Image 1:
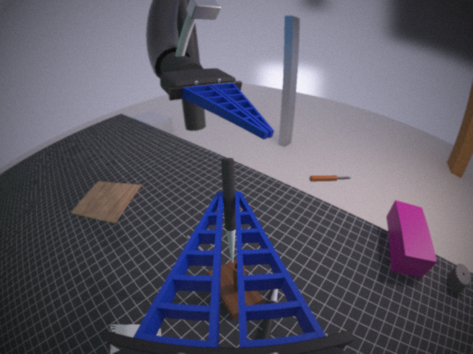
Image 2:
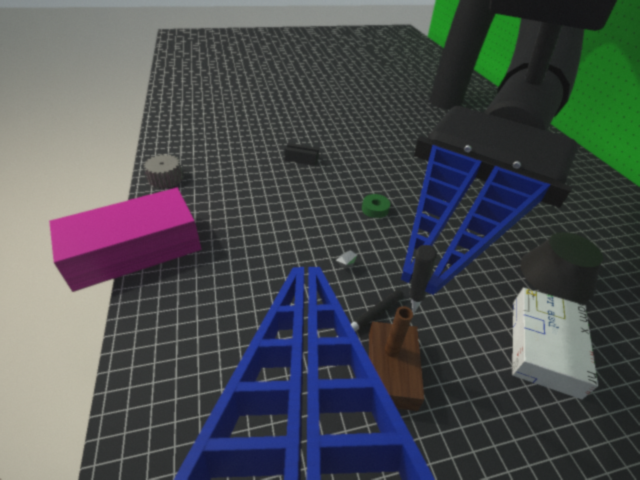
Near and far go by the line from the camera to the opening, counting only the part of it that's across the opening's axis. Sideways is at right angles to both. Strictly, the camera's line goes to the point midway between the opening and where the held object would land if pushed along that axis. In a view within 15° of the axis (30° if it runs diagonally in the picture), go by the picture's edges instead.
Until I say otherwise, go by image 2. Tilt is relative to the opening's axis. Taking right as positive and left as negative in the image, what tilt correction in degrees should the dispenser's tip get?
-3°
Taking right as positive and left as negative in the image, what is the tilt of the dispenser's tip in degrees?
3°
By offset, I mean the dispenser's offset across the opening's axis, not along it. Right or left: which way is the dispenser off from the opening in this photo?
It's off to the right.
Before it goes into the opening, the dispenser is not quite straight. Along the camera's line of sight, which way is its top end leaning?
Toward the camera
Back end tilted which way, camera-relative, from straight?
Toward the camera.
